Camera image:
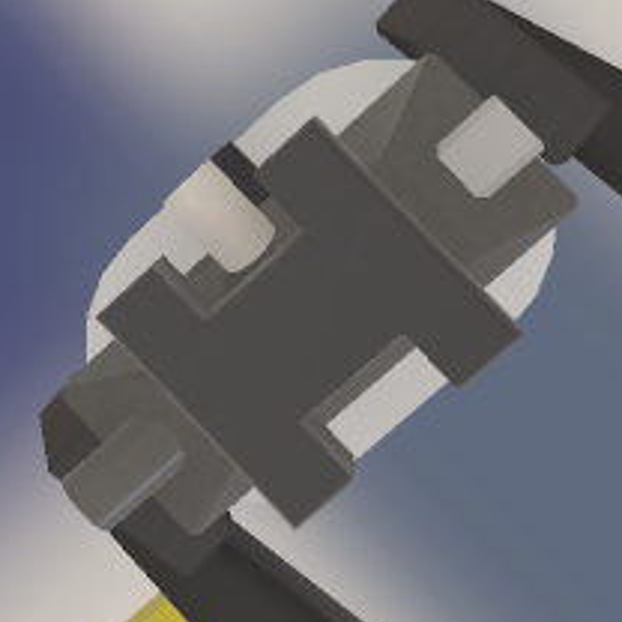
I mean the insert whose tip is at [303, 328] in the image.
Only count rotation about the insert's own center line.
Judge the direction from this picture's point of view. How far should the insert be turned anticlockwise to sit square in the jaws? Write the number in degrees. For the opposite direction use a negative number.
7
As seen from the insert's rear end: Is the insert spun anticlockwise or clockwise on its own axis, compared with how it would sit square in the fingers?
anticlockwise
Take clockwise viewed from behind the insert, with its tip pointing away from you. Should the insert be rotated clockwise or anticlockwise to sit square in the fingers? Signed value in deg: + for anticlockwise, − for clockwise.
-7
